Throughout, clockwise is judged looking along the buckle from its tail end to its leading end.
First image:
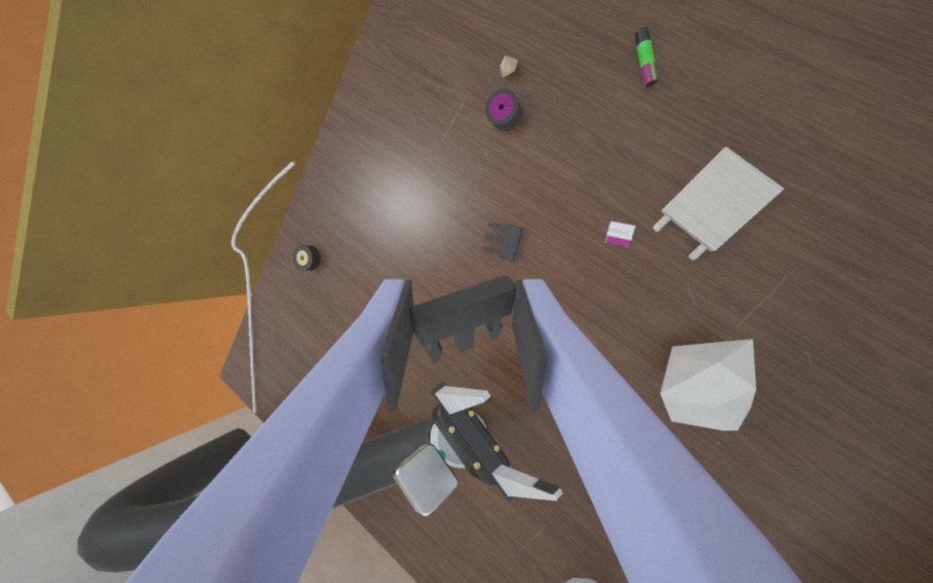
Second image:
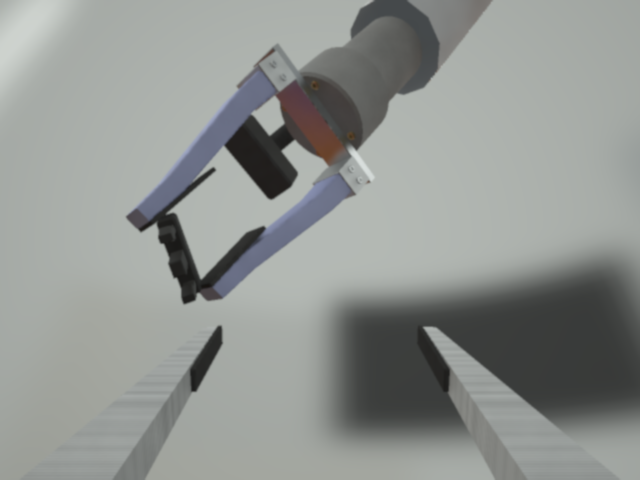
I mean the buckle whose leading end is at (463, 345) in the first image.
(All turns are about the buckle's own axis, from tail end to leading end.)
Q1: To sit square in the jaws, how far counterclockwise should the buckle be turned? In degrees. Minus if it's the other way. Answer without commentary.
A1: -22
